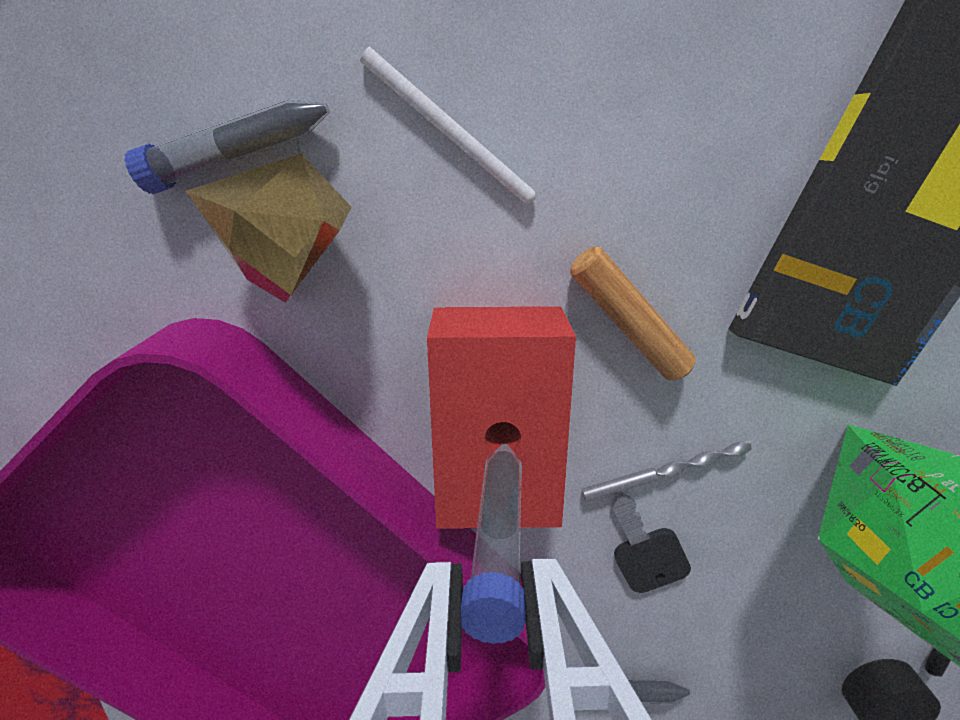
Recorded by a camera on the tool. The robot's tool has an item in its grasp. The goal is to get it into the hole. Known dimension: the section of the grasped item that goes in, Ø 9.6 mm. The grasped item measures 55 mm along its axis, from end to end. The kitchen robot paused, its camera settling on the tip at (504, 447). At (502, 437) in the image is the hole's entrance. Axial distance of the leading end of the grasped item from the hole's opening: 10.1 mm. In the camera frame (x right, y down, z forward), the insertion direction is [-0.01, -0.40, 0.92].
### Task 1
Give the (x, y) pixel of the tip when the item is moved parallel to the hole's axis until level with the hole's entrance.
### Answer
(503, 428)
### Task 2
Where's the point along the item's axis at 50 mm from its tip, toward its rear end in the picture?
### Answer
(493, 597)
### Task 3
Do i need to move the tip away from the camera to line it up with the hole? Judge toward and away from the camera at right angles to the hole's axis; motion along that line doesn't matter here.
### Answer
yes
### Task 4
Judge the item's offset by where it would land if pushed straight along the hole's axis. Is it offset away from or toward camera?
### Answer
Toward
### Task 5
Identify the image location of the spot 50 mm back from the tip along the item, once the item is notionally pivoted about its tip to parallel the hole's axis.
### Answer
(518, 595)
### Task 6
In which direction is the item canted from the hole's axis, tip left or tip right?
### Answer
right
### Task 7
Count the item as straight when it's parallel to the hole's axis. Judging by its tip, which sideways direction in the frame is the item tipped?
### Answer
Right
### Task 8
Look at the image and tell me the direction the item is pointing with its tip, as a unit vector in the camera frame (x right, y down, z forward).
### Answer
[0.09, -0.42, 0.91]
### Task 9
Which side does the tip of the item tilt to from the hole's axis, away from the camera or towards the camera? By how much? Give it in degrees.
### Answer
0°
